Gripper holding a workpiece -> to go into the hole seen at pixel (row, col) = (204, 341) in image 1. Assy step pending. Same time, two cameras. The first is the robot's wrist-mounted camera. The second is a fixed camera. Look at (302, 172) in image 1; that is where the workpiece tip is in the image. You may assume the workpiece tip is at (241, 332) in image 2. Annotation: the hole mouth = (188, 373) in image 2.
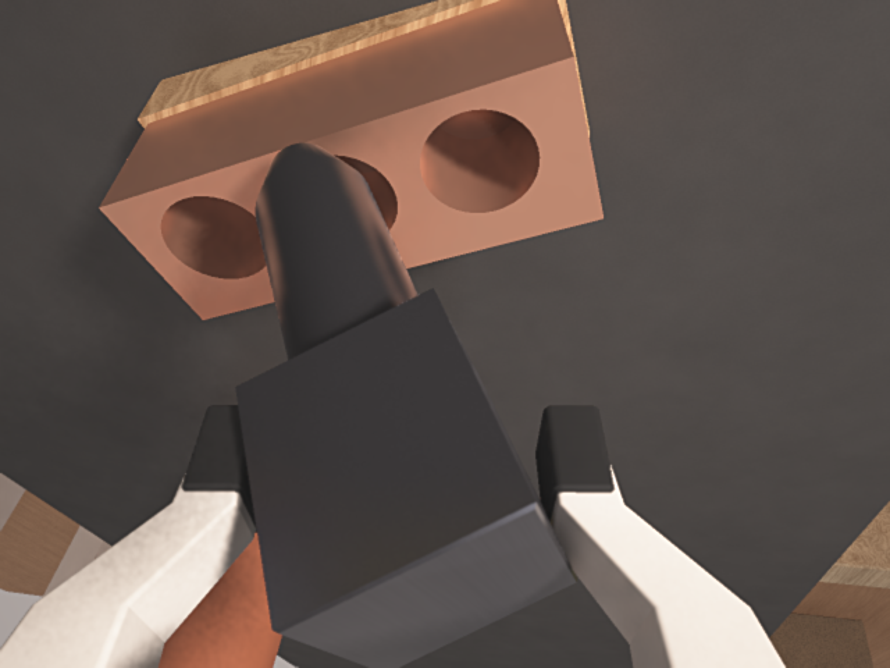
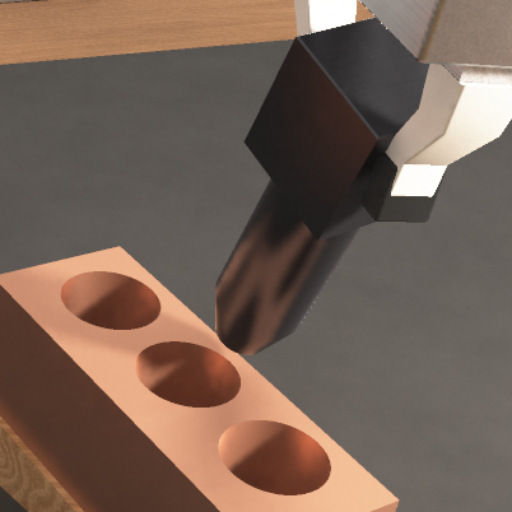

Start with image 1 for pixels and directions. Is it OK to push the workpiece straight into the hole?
No. Swing the workpiece's tail end 18° left and 7° to the far side, pivoting on its tip. Move the workpiece 11.6 mm right and 14.8 mm to the far side. Then slide it straight in.
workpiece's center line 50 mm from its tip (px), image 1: (347, 304)
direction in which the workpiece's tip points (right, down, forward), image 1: [-0.33, -0.70, 0.64]
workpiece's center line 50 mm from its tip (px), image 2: (300, 229)
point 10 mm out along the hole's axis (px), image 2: (194, 347)
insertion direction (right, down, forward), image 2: [-0.14, 0.82, 0.56]
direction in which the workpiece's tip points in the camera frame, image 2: [-0.23, 0.58, 0.78]
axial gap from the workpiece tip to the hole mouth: 10.0 mm
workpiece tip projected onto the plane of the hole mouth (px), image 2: (234, 358)
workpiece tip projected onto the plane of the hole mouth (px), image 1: (308, 150)
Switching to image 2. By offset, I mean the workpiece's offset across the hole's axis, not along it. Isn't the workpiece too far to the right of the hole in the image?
Yes
